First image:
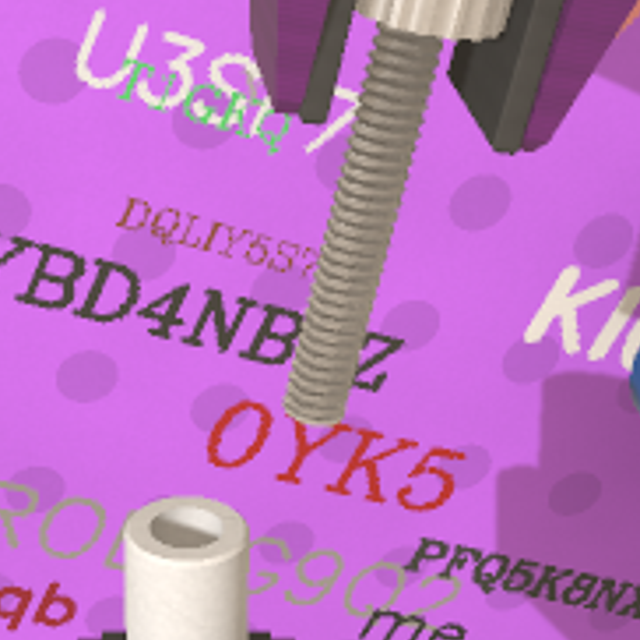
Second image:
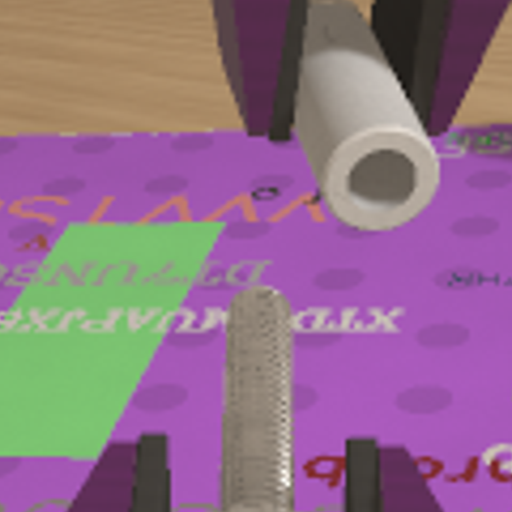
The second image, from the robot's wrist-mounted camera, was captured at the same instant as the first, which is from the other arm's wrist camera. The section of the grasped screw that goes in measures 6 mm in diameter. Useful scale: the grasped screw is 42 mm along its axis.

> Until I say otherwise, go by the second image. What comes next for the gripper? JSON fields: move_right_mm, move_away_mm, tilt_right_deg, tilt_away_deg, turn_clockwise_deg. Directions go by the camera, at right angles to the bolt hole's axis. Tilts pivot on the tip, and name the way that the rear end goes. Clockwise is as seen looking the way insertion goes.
{"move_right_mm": 14.8, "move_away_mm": -4.4, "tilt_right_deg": 10, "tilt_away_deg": 4, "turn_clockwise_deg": 0}
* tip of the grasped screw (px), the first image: (312, 411)
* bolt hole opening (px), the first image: (186, 527)
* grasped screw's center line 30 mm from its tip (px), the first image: (393, 99)
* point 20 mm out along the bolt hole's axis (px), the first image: (187, 323)
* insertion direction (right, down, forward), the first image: [0.00, 0.85, 0.52]
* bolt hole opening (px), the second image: (382, 181)
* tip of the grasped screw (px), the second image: (259, 311)
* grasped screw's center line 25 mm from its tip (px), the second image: (257, 478)
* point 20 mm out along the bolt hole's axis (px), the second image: (436, 296)
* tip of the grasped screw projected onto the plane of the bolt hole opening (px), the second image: (248, 278)
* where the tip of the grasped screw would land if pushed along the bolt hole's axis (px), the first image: (309, 466)
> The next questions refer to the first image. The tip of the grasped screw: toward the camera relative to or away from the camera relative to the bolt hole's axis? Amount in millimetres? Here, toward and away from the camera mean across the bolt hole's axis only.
away, 11 mm
